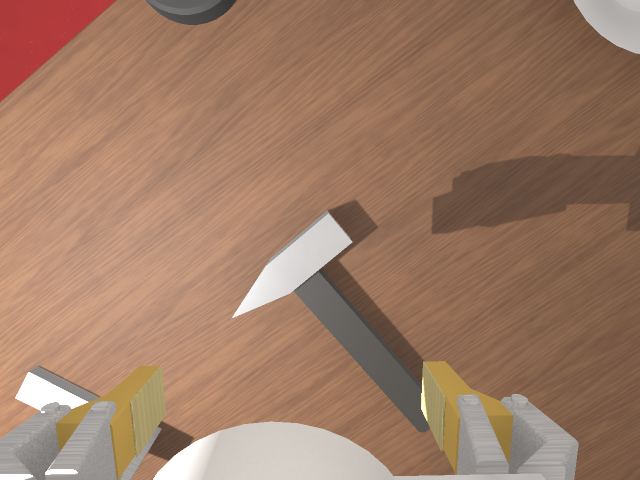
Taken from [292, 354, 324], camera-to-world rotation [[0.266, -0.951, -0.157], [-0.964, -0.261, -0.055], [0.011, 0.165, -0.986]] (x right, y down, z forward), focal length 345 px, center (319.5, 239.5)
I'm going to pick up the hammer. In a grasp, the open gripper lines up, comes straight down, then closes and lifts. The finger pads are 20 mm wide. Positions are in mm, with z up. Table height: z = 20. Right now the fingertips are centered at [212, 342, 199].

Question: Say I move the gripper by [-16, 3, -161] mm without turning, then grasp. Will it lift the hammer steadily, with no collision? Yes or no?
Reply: No

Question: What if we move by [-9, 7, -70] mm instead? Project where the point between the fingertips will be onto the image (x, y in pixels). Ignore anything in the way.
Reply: [286, 329]

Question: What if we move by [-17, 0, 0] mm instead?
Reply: [283, 424]

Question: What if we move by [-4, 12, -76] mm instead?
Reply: [281, 314]

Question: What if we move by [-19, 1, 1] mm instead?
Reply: [278, 429]
